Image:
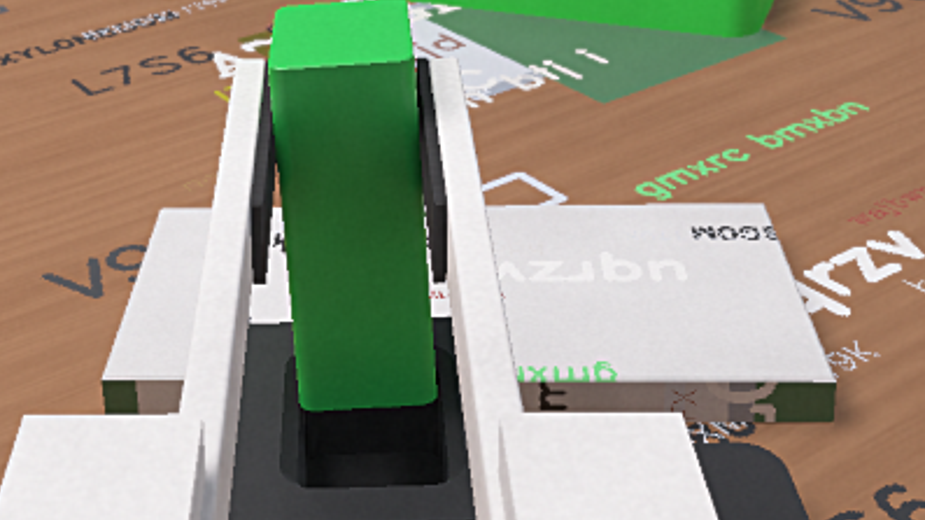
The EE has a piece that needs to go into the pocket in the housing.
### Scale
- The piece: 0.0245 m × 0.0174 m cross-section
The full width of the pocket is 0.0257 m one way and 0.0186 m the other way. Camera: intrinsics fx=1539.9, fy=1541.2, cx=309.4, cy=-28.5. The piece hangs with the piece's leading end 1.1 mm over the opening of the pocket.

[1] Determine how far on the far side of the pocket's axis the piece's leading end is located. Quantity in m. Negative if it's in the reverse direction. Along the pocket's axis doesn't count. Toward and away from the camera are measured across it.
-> 0.0100
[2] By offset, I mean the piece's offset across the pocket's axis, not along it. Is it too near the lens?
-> No
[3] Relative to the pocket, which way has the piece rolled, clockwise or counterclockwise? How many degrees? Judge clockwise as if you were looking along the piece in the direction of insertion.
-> 0°
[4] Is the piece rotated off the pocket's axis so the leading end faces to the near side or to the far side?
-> Near side
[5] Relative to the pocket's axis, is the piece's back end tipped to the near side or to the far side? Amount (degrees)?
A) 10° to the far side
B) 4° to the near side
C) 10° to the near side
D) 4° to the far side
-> D
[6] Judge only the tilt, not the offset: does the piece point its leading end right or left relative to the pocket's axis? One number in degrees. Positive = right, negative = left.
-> 2
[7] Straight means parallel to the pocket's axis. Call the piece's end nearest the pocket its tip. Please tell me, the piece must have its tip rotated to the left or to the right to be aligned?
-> To the left.
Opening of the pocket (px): [370, 410]
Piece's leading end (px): [367, 358]
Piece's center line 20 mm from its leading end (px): [356, 221]
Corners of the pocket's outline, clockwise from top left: [300, 355], [437, 350], [450, 473], [295, 478]
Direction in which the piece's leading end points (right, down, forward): [0.08, 0.96, 0.28]
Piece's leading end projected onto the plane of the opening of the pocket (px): [367, 365]
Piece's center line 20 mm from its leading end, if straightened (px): [361, 225]
